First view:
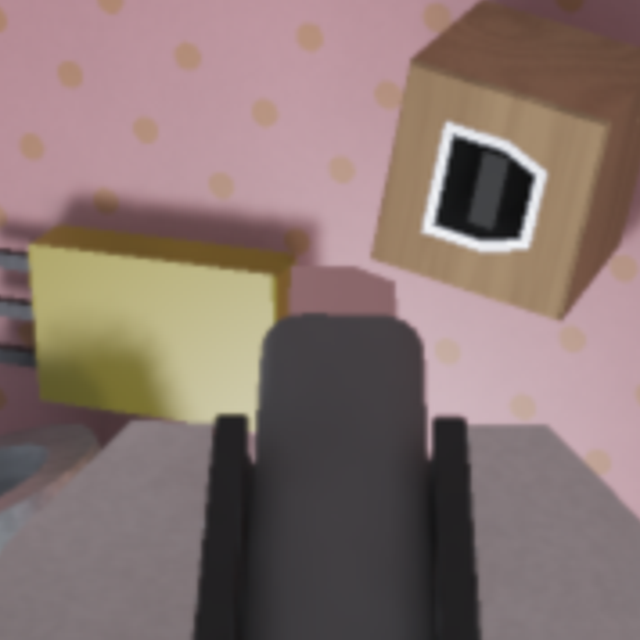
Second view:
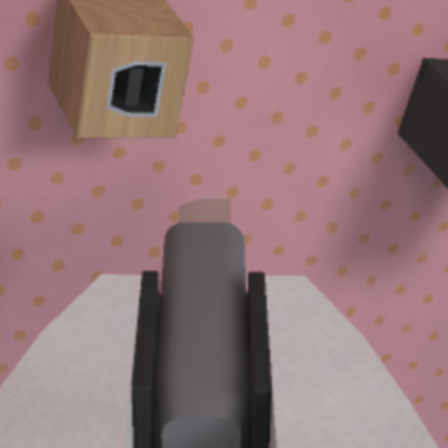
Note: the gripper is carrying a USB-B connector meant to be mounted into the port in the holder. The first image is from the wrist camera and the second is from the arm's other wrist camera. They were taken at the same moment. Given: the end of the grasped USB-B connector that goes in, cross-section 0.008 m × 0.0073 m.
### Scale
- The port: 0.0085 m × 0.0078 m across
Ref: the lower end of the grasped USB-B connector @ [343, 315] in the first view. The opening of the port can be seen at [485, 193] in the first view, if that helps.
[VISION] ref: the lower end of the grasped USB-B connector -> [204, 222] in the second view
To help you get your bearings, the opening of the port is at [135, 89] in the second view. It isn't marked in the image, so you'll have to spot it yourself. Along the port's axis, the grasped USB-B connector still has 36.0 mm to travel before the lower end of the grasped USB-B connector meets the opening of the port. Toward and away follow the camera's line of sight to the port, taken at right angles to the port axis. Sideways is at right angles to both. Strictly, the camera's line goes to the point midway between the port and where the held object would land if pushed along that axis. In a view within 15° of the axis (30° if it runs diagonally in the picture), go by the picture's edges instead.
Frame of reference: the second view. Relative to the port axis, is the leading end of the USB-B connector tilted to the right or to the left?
Right

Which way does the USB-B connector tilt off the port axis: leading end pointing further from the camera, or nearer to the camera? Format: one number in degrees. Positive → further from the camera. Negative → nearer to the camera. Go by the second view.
14.7

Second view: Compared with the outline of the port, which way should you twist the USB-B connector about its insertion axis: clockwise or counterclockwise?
Twist it clockwise.

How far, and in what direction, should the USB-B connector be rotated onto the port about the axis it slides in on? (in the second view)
9.7 degrees clockwise

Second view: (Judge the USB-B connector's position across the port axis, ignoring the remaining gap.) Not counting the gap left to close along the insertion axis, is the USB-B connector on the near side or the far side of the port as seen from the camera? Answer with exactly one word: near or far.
far

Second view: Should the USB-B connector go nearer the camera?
Yes

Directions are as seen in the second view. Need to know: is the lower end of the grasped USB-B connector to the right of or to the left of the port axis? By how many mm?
Left, 2.0 mm

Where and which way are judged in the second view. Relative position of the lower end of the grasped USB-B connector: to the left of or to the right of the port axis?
Left
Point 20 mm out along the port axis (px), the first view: [407, 276]
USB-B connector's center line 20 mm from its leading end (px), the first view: [341, 463]
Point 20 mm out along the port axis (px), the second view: [174, 149]
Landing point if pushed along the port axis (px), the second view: [132, 106]
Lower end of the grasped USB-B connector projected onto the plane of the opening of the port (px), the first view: [494, 160]
